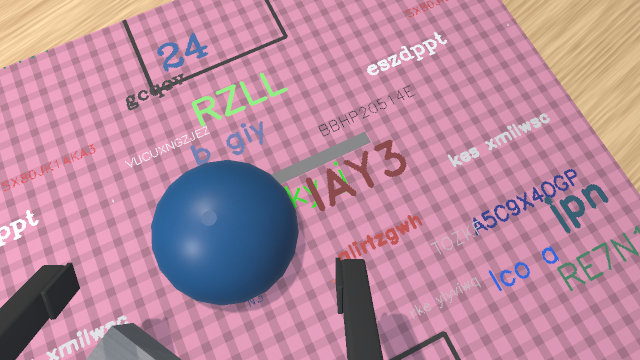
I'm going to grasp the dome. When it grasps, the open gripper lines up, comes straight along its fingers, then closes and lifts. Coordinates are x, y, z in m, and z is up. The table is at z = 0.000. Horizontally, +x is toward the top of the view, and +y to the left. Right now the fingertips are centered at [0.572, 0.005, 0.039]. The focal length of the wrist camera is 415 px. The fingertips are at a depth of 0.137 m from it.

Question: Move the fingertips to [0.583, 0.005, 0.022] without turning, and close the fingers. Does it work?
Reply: No.

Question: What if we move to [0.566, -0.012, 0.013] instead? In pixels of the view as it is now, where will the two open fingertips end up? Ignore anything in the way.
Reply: [155, 294] and [376, 289]
